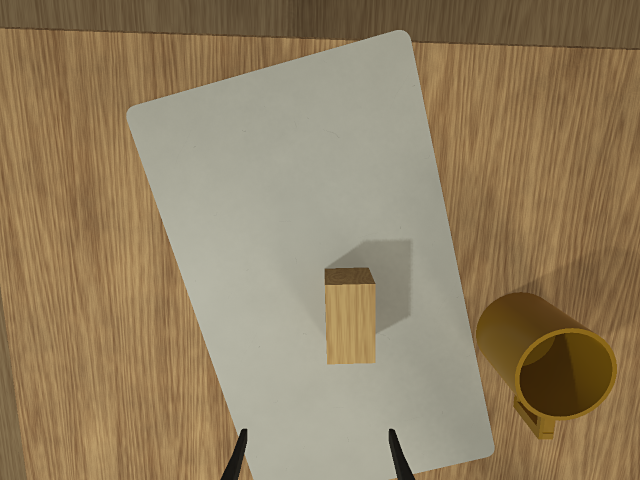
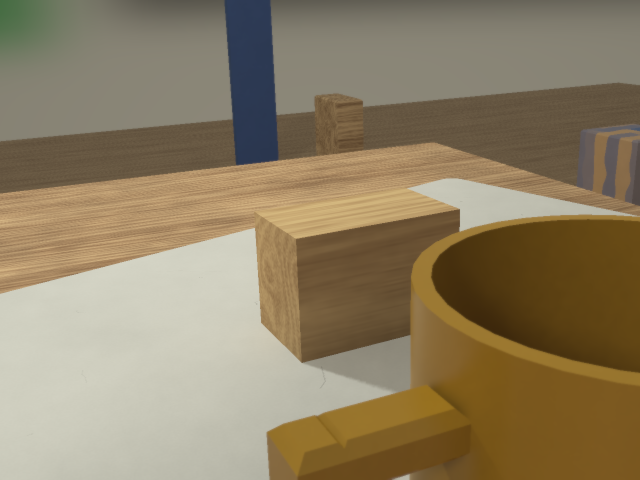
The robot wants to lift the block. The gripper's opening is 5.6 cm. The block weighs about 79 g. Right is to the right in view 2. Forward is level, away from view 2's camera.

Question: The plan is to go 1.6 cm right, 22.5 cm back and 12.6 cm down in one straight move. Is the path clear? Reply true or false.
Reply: true
